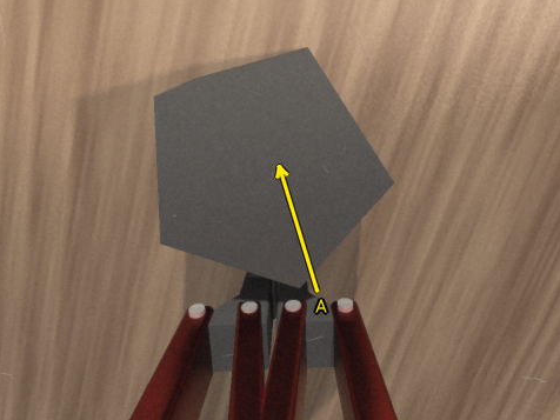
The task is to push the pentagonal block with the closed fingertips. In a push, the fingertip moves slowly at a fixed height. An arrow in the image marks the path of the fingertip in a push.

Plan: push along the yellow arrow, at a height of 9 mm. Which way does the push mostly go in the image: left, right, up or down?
up

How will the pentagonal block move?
It slides along with almost no turn.
